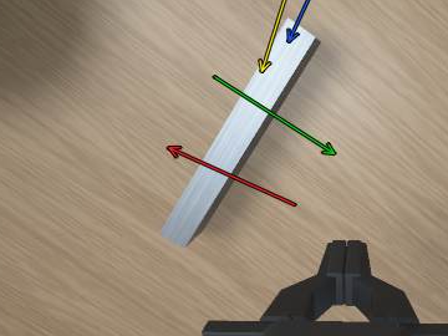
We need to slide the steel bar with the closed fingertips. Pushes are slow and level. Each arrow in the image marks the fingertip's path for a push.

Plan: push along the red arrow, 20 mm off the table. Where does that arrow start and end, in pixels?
From (294, 204) to (169, 147)

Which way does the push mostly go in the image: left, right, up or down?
left

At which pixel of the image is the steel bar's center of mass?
(239, 138)

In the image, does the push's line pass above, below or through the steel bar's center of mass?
Below it

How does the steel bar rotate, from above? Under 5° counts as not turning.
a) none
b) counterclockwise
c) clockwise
c
